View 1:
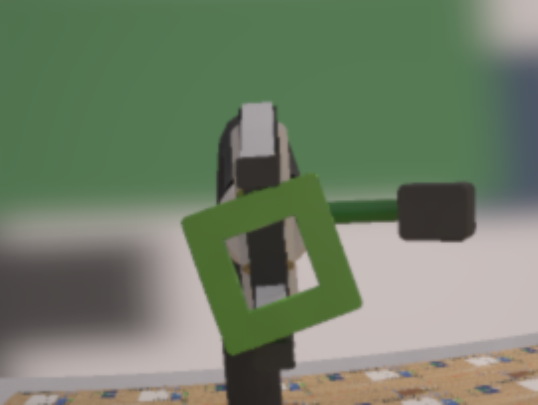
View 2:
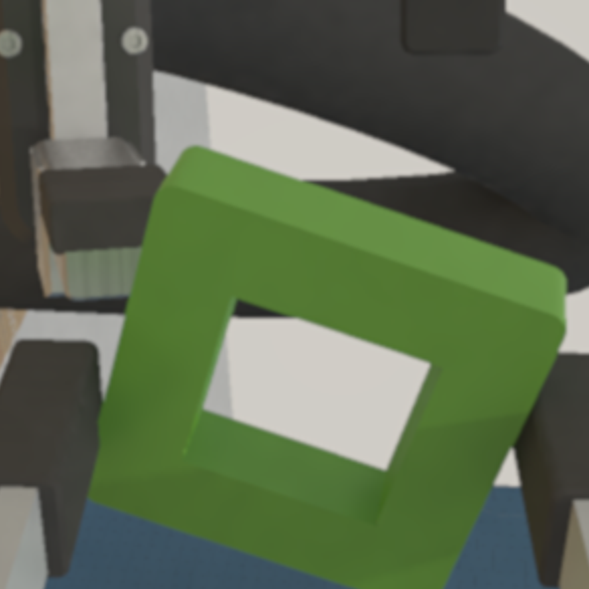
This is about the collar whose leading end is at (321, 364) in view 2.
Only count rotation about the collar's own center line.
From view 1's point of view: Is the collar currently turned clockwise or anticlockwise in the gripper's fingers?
Anticlockwise
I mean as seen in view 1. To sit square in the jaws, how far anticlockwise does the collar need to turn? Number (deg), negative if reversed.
-15.0
